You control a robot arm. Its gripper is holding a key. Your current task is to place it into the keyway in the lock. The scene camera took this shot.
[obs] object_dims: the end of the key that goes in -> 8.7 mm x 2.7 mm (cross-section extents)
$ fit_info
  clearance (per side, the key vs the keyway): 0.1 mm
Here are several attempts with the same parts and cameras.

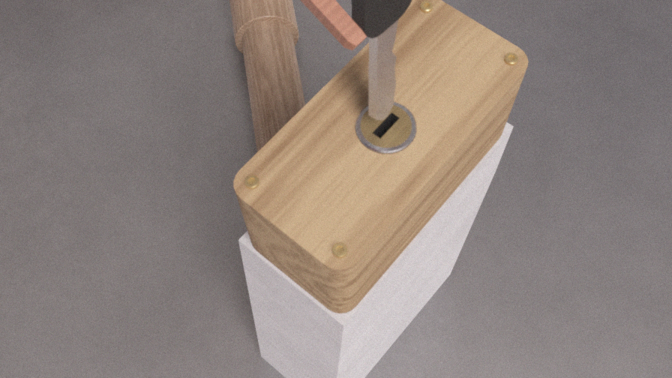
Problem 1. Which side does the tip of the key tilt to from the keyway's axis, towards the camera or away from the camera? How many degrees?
9° towards

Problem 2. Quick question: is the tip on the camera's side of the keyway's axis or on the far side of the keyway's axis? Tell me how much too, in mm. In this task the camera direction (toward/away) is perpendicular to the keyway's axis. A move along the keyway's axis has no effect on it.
1.0 mm to the far side
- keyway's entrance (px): (386, 125)

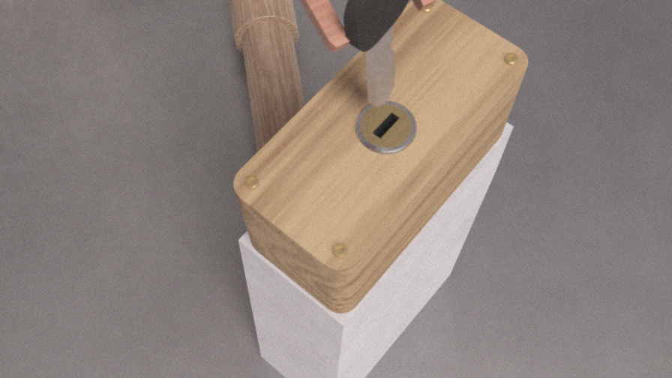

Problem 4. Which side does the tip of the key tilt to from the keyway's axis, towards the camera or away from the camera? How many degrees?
6° away

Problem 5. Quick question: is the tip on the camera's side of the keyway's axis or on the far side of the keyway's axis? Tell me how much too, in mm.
1.9 mm to the far side
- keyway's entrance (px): (386, 125)

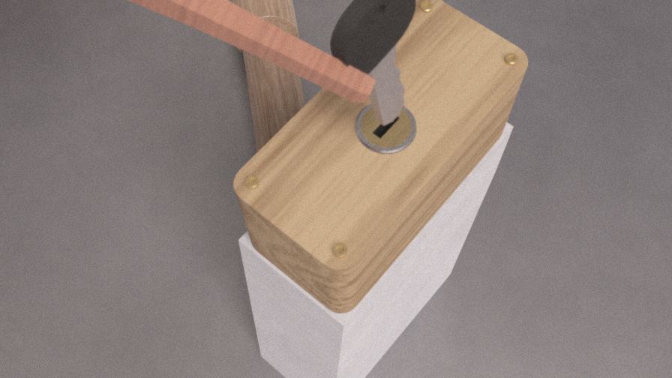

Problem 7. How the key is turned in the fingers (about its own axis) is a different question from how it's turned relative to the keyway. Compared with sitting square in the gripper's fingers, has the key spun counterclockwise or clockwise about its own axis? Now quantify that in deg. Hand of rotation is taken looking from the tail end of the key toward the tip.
23° clockwise

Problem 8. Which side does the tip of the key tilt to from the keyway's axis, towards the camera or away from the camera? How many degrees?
10° away

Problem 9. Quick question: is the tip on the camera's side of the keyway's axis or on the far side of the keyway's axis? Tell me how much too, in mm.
10.1 mm to the camera's side
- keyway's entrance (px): (386, 125)
